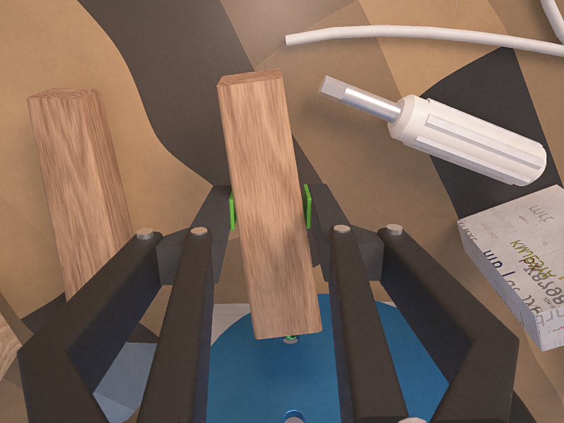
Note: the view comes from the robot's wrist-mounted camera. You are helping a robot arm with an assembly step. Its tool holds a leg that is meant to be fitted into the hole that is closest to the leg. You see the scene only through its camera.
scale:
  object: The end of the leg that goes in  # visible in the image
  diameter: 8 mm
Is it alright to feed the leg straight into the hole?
Not yet. Tilt the leg's tail end 7 degrees right, pivoting on its tip. Then guide it straight in.
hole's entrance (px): [290, 336]
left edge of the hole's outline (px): [281, 336]
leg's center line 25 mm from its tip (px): [283, 293]
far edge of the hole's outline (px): [290, 330]
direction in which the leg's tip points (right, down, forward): [0.12, 0.88, 0.46]
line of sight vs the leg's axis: 46 degrees
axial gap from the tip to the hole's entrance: 2 mm
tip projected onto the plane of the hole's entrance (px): [290, 336]
